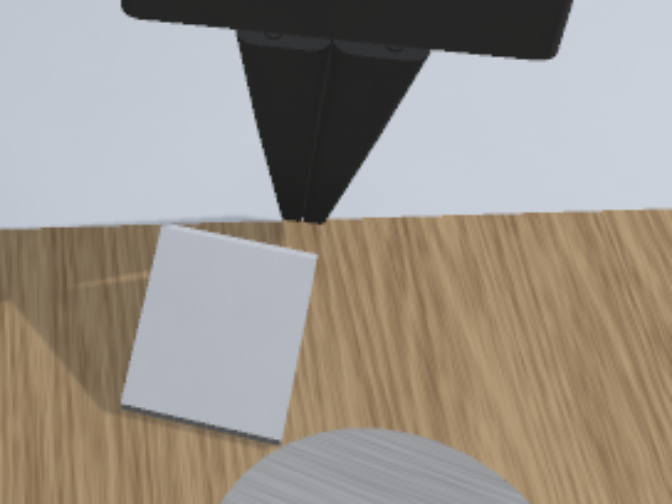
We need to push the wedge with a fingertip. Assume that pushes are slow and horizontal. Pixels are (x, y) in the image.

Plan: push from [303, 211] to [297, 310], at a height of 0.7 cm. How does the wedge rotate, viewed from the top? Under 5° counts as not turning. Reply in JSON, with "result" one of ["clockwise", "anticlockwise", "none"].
{"result": "clockwise"}
